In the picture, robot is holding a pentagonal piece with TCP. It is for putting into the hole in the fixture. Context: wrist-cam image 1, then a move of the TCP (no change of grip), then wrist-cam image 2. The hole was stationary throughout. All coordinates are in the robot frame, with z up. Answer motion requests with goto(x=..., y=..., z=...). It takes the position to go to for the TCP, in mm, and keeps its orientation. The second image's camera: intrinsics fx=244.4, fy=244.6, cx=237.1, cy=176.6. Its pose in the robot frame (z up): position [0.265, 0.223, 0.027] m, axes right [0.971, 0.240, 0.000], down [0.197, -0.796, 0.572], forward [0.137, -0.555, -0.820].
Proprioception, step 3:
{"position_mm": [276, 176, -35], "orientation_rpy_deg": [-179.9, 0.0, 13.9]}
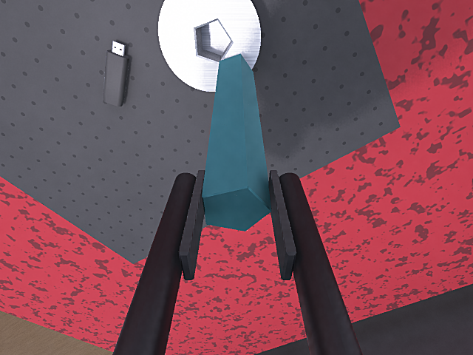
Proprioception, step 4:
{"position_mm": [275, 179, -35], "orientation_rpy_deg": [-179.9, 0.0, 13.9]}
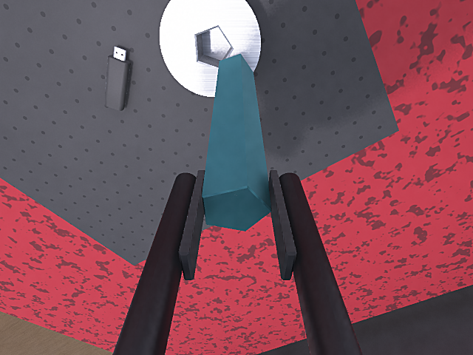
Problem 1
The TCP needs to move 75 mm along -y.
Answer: goto(x=275, y=104, z=-35)
